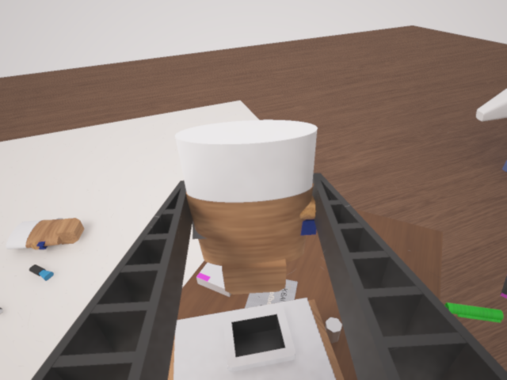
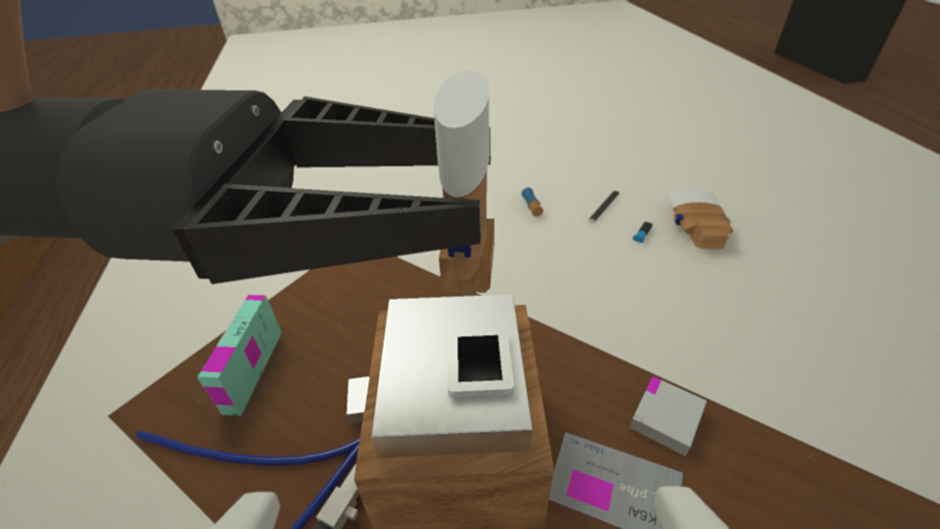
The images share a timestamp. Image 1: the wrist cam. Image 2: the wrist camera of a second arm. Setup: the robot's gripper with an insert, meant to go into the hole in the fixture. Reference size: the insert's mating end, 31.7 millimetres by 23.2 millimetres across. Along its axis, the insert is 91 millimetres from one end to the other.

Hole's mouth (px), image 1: [257, 334]
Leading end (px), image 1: [254, 279]
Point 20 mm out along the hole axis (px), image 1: [256, 318]
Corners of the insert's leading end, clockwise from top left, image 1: [233, 267], [275, 265], [278, 291], [232, 294]
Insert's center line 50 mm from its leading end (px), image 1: [250, 211]
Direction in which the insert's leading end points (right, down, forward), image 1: [0.04, 0.80, 0.59]
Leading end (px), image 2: [469, 274]
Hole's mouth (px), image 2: [479, 357]
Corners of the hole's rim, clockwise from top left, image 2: [457, 336], [498, 334], [503, 380], [457, 382]
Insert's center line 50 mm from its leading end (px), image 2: [465, 189]
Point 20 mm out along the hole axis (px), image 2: [478, 335]
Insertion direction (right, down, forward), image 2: [0.03, 0.76, 0.65]
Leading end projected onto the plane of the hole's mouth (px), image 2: [472, 357]
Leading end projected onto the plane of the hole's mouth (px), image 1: [258, 339]
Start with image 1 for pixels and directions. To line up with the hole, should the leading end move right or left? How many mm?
Left, 0.5 mm
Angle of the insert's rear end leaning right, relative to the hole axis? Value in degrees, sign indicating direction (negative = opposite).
0.0
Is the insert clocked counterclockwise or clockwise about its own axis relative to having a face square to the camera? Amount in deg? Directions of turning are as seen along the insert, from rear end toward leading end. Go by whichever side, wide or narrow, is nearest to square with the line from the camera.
Clockwise, 0.4 degrees
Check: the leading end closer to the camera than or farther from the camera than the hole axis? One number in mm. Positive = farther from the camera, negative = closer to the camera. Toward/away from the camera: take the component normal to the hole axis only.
-3.8
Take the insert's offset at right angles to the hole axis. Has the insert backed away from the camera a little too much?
No
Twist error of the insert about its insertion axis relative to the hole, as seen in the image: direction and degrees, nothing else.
clockwise 7.4°
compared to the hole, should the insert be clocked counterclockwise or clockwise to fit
counterclockwise
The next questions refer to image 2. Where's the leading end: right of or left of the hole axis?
Left
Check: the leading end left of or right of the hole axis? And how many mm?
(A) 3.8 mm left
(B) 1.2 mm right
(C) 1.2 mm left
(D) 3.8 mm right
A
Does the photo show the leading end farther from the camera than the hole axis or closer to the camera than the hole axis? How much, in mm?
Closer, 0.1 mm
